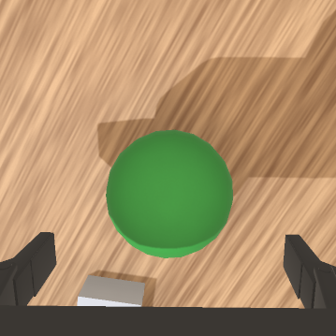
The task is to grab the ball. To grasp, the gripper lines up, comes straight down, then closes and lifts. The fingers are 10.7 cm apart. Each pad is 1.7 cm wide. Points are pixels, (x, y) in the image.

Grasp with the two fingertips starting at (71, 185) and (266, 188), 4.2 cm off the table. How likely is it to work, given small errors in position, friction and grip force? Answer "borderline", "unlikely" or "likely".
likely
